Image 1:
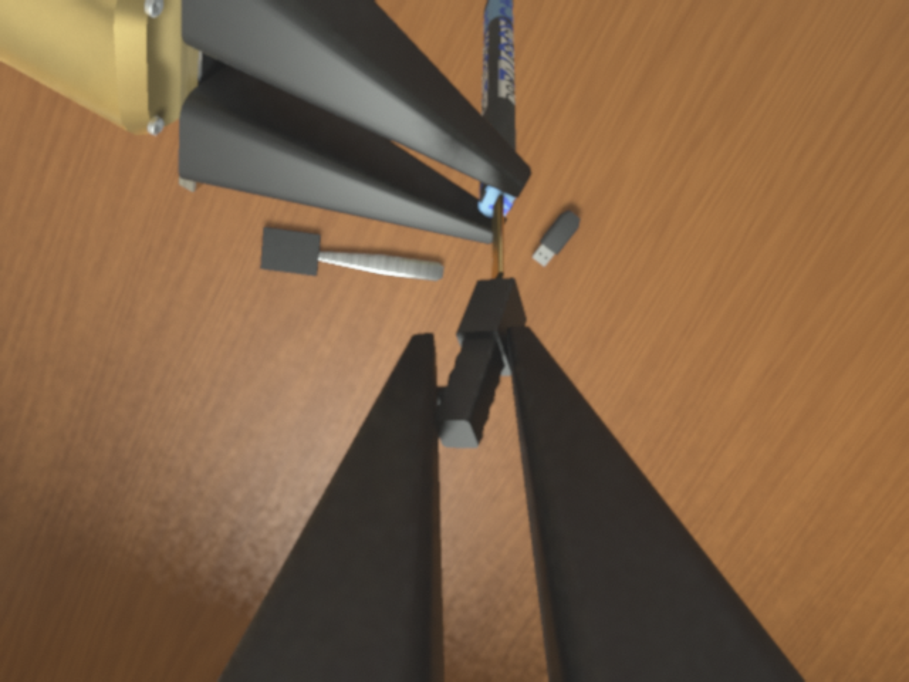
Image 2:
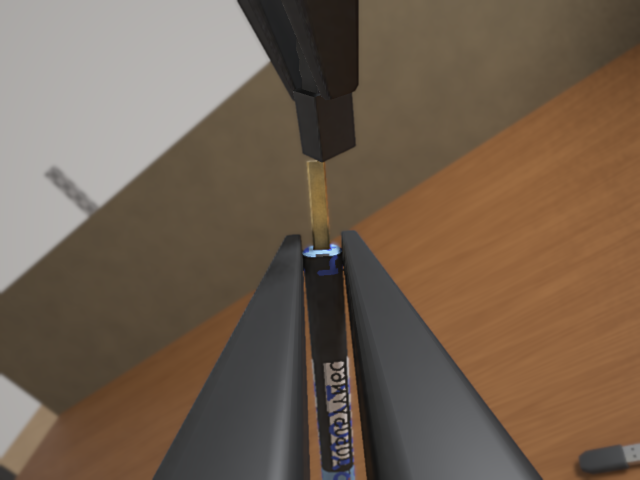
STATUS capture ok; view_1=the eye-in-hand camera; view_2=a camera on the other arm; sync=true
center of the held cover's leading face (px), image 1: (502, 300)
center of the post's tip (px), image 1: (497, 279)
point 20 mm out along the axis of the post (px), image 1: (497, 344)
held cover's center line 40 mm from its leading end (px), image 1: (459, 422)
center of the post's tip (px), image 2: (315, 160)
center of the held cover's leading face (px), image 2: (329, 150)
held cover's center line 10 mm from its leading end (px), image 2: (325, 118)
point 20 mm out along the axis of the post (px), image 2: (310, 90)
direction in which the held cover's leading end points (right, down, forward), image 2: [0.11, 0.81, 0.58]
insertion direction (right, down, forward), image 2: [0.07, 0.94, 0.35]
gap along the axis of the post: 2 mm
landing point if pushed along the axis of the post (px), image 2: (329, 157)
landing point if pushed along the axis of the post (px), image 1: (502, 293)
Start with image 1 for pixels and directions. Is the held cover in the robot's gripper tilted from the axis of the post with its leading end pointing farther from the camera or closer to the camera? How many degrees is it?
farther, 9°
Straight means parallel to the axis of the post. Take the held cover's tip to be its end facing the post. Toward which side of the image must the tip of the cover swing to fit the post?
Left
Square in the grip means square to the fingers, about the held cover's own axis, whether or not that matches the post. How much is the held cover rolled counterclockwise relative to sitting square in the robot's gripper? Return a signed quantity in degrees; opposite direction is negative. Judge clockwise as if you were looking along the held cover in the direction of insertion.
13
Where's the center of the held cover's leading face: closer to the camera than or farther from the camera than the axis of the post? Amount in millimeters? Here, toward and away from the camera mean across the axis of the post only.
farther, 5 mm
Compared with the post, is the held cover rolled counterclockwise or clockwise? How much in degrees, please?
counterclockwise, 37°
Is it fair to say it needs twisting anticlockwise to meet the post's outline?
No
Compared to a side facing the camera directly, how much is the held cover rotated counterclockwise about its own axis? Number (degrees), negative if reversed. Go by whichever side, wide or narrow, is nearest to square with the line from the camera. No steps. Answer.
29
